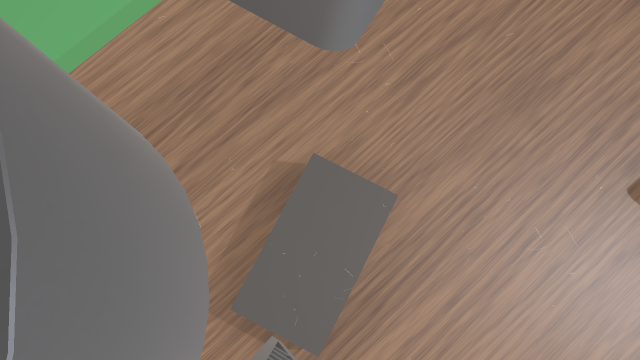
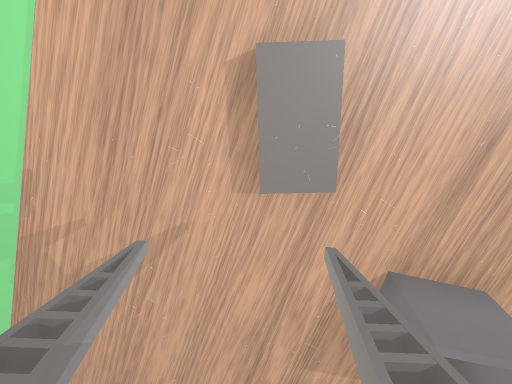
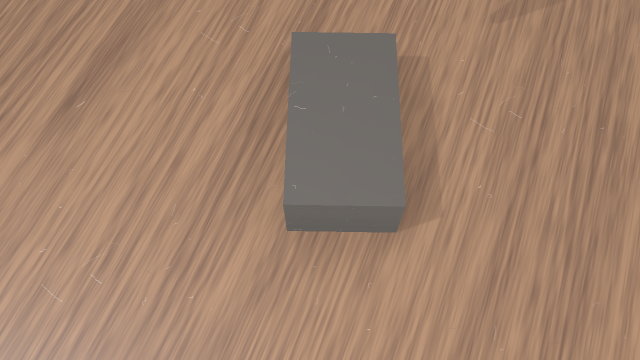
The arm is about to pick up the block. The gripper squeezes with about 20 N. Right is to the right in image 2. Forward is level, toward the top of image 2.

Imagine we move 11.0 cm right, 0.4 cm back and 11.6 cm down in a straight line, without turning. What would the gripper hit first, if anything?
The block
